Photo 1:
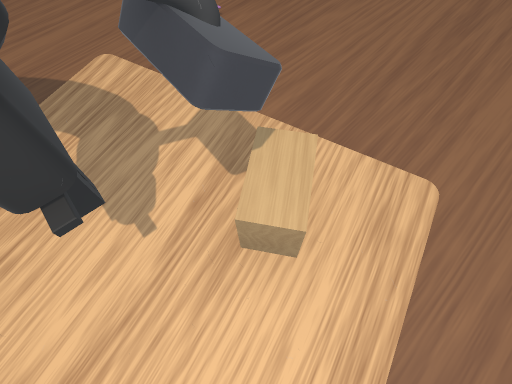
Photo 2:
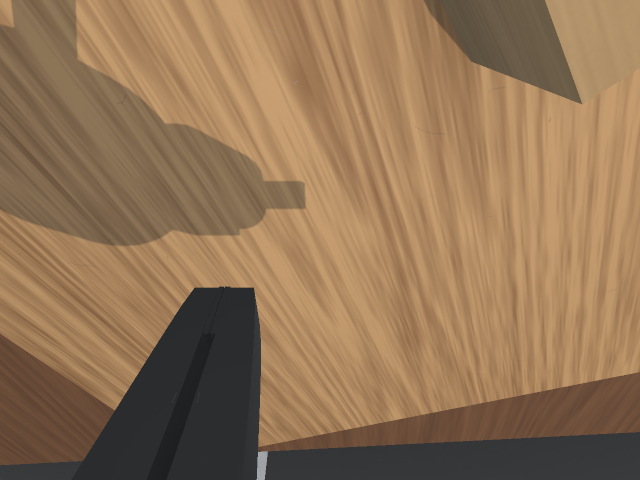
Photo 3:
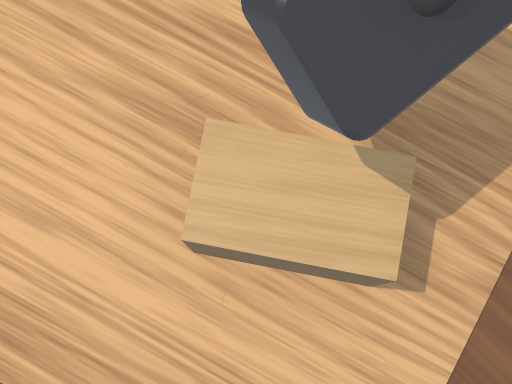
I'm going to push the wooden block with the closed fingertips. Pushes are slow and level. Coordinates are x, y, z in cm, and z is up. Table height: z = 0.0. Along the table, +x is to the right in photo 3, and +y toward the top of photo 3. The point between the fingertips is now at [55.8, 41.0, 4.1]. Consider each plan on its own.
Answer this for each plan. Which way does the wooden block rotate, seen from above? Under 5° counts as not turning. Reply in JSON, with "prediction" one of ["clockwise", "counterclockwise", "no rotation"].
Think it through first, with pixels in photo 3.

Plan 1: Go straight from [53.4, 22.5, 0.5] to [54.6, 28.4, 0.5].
Center of mass: [295, 209]
Path: [198, 371] to [229, 217]
Looking along the push, its line passes 2.4 cm left of the center of mass.
Pushing on the left turns it clockwise.
Answer: {"prediction": "clockwise"}

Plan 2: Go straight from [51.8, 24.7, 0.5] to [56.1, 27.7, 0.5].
Center of mass: [295, 209]
Path: [158, 312] to [268, 233]
The line of the push goes through the center of mass.
The fingertip meets that side 43° from head-on, so it slides along it, and the force ends up left of the center of mass.
That turns it clockwise.
Answer: {"prediction": "clockwise"}

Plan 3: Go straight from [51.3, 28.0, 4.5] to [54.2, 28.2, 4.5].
Center of mass: [295, 209]
Path: [130, 214] to [213, 207]
Looking along the push, its line passes 0.1 cm left of the center of mass.
That leaves almost no lever to turn it.
Answer: {"prediction": "no rotation"}

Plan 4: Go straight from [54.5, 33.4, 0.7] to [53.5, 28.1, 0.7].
Center of mass: [295, 209]
Path: [229, 92] to [202, 224]
Looking along the push, its line passes 3.4 cm right of the center of mass.
Pushing on the right turns it counterclockwise.
Answer: {"prediction": "counterclockwise"}

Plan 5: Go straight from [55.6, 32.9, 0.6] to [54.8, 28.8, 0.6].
Center of mass: [295, 209]
Path: [255, 105] to [235, 206]
Looking along the push, its line passes 2.3 cm right of the center of mass.
Pushing on the right turns it counterclockwise.
Answer: {"prediction": "counterclockwise"}

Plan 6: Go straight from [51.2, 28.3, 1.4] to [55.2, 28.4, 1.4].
Center of mass: [295, 209]
Path: [139, 216] to [246, 214]
The line of the push goes through the center of mass.
That leaves almost no lever to turn it.
Answer: {"prediction": "no rotation"}
